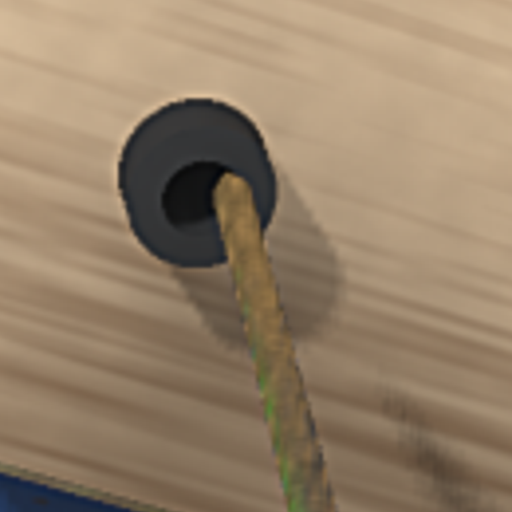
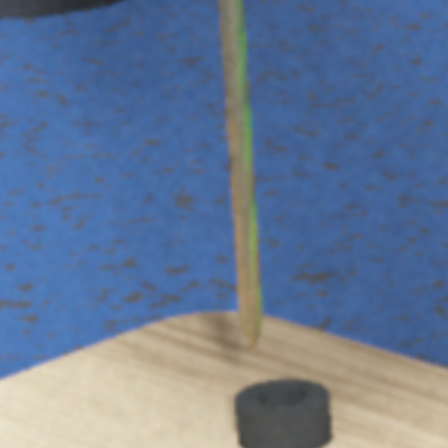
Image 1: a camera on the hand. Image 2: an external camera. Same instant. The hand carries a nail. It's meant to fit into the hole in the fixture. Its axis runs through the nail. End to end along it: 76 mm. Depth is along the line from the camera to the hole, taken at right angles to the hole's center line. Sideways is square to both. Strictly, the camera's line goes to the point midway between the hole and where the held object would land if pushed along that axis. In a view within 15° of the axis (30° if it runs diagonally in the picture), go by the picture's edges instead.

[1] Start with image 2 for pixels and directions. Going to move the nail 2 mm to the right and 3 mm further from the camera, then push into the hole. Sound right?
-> No. Swing the nail's rear end 4° further from the camera, pivoting on its tip. Then make that move, and push it straight in.
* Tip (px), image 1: (227, 175)
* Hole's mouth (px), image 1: (201, 198)
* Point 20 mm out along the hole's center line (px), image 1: (248, 342)
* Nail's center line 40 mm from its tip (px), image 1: (302, 470)
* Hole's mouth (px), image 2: (281, 396)
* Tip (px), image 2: (253, 351)
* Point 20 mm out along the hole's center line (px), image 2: (265, 197)
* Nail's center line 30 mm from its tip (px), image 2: (233, 38)
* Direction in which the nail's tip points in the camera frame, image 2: [-0.01, 0.83, 0.56]
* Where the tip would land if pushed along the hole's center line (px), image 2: (258, 411)
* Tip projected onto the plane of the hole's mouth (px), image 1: (213, 135)
